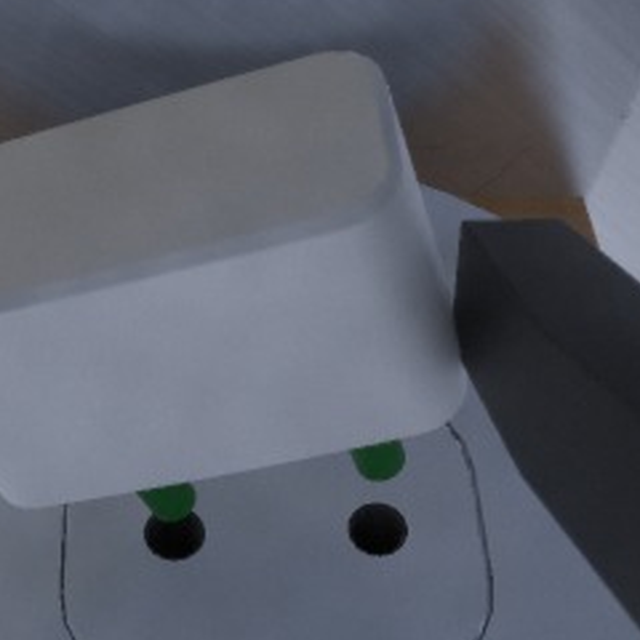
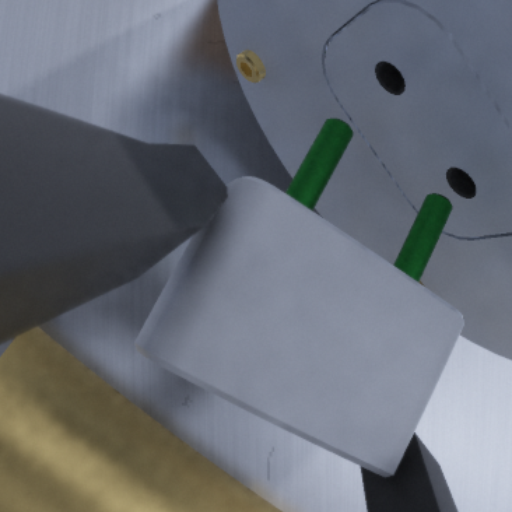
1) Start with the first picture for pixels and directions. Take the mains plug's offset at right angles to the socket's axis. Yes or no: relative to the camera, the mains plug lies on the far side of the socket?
Yes

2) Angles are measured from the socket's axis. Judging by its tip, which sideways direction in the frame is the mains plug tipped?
Right

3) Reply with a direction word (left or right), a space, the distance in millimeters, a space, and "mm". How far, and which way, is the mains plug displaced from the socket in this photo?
left 0.8 mm

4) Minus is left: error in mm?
-0.8 mm
